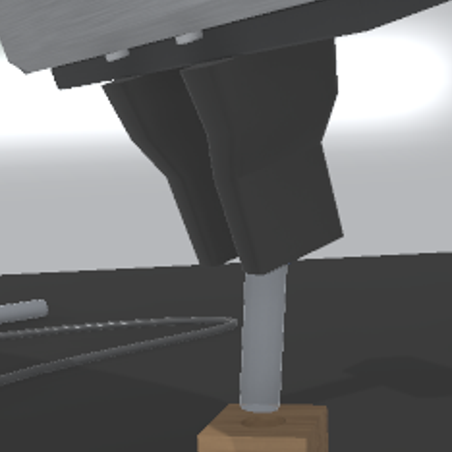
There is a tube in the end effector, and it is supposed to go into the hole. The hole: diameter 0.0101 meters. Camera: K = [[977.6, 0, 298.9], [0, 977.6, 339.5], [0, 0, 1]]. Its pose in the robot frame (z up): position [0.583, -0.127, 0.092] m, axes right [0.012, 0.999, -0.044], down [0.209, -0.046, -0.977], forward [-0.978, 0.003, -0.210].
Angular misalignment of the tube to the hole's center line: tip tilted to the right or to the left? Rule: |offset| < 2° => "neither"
left

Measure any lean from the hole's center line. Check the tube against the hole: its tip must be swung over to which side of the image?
Right

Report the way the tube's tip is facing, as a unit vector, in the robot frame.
[0.05, -0.10, -0.99]
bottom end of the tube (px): x=259, y=408

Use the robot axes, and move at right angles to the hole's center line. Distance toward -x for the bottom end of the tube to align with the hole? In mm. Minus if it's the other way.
-1.7

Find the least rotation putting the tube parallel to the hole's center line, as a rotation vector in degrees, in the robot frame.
[6, 3, 0]
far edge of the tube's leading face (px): x=259, y=404
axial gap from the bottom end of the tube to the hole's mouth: 2.6 mm
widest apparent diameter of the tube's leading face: 36 px
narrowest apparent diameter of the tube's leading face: 8 px

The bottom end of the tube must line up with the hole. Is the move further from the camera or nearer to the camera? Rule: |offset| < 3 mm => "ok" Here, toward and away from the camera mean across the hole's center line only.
ok

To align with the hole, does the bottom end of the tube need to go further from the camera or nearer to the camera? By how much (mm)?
1.7 mm nearer
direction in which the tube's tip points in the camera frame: [-0.05, 0.99, 0.16]

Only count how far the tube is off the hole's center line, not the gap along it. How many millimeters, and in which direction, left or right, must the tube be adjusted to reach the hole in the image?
0.7 mm, right

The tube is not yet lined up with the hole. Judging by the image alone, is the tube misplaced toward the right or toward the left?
Toward the left
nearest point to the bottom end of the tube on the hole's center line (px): x=262, y=410
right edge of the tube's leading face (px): x=277, y=408

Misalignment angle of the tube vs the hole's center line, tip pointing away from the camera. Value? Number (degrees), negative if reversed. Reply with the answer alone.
-3

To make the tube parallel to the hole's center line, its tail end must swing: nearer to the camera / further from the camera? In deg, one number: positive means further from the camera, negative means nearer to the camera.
-3
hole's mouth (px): x=263, y=421
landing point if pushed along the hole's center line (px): x=260, y=419
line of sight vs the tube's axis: 77°
